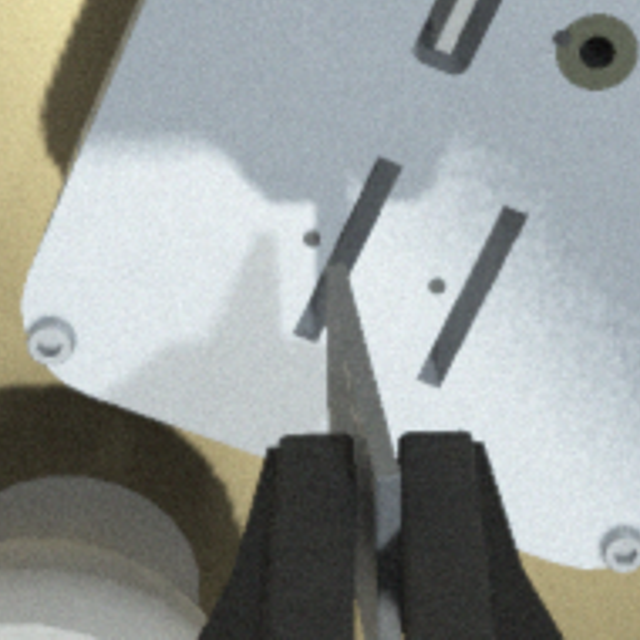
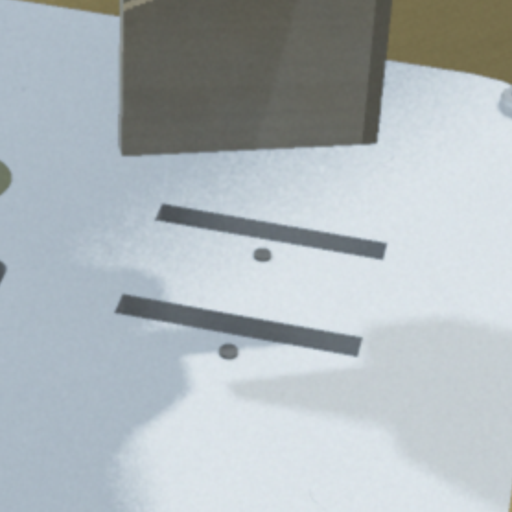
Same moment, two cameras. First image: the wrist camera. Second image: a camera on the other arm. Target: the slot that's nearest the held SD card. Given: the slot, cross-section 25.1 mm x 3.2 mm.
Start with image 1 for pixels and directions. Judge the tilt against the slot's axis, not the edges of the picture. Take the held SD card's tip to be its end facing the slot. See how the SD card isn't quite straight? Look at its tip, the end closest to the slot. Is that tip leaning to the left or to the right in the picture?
Left
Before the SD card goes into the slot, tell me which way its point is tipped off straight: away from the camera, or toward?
Toward
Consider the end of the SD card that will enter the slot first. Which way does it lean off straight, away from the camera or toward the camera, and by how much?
Toward the camera, 2.0°
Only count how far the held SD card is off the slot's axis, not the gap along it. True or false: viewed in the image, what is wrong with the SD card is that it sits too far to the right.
False
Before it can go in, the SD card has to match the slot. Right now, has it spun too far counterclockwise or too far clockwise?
counterclockwise
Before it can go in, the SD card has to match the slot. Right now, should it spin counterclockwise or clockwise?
clockwise
